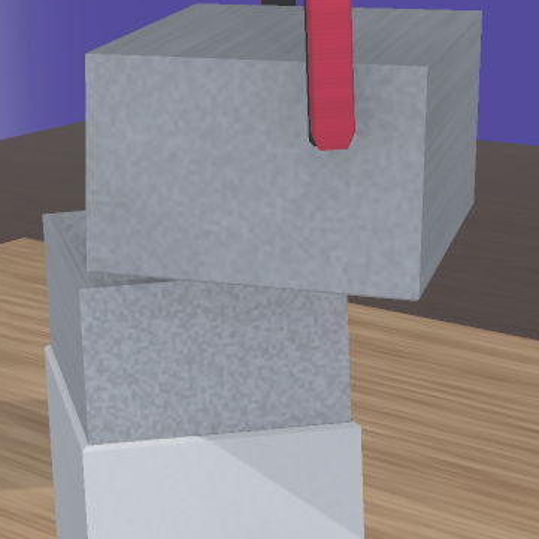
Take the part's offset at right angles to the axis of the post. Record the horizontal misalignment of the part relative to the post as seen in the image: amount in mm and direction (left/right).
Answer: 15.0 mm right
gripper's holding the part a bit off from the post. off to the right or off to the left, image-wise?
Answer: to the right
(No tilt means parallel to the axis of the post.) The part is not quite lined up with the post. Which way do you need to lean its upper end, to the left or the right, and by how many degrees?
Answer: To the left, 3°
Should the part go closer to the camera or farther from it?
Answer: Farther
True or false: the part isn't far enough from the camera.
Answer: True
